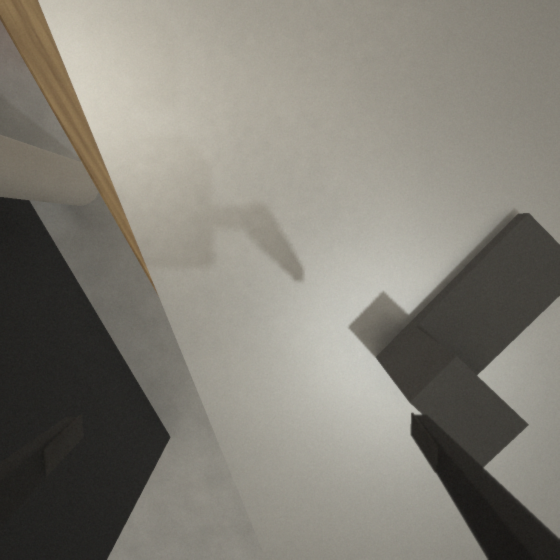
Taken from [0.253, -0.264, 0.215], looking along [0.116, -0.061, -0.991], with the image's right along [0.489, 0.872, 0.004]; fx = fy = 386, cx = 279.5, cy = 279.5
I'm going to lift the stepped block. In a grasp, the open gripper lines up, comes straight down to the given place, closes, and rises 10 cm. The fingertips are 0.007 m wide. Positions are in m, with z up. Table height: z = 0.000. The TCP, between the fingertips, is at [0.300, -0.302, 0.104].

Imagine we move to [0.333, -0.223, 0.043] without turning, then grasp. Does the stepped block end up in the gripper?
No

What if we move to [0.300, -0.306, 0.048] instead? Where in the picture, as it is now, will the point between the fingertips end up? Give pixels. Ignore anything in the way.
[247, 366]

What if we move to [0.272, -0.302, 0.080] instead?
[213, 327]

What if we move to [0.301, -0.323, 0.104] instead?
[187, 459]

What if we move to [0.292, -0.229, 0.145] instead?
[548, 320]

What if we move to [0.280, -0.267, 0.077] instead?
[309, 297]

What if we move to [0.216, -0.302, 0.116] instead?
[74, 170]

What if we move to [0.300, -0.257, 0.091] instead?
[367, 342]

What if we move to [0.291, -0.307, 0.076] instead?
[227, 373]
